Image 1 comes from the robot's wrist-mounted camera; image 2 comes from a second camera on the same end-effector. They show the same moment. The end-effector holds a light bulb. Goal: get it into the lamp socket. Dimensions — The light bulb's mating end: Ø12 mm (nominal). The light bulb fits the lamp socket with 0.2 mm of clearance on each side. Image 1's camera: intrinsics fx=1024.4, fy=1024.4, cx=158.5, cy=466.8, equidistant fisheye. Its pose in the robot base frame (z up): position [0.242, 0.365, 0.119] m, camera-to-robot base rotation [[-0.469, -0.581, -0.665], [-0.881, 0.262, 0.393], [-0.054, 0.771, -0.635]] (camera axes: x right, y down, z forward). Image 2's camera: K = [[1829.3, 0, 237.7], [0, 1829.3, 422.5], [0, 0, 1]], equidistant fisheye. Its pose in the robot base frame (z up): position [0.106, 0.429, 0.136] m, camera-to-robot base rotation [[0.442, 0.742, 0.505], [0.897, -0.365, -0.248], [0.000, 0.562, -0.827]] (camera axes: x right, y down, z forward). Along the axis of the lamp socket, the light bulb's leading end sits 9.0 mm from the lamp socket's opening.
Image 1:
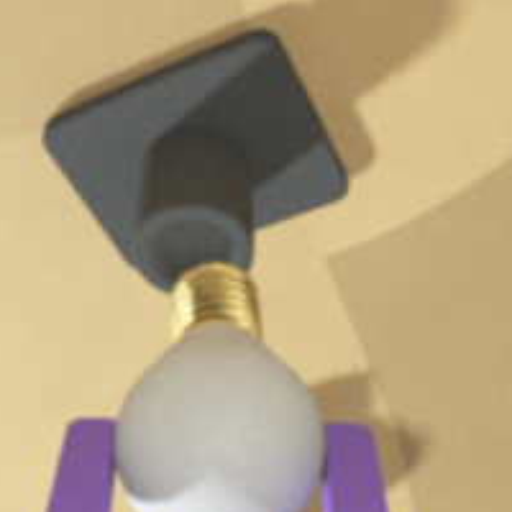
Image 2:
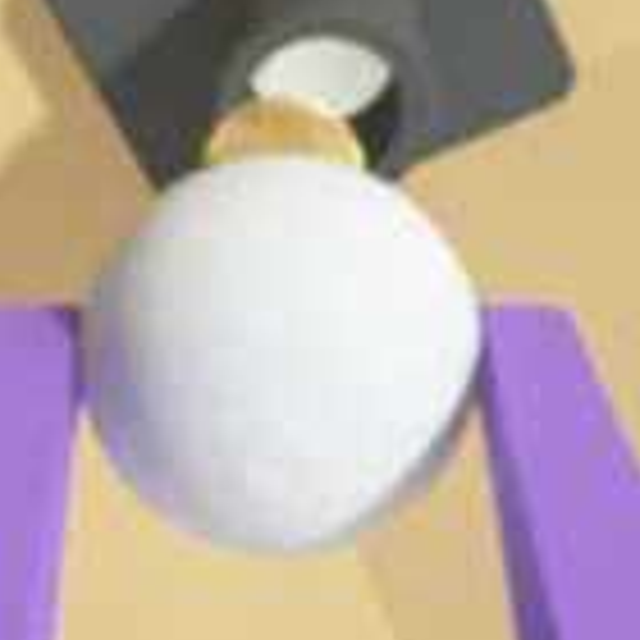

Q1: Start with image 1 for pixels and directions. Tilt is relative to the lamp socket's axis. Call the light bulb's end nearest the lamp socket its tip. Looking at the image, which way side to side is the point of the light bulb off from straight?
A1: Left

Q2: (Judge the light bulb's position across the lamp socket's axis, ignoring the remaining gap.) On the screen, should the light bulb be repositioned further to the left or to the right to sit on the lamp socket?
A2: It should be repositioned further to the left.

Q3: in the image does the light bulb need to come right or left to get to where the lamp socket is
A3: left
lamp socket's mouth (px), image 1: (192, 254)
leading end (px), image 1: (216, 295)
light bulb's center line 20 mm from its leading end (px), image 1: (218, 403)
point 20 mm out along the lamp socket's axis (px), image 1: (187, 352)
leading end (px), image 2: (282, 165)
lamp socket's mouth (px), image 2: (324, 112)
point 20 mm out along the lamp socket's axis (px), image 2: (336, 233)
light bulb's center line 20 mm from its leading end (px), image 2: (280, 301)
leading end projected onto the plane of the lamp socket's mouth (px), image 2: (279, 114)
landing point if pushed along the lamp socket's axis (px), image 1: (217, 253)

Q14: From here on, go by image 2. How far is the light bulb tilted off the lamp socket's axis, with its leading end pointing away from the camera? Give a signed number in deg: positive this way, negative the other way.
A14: 0
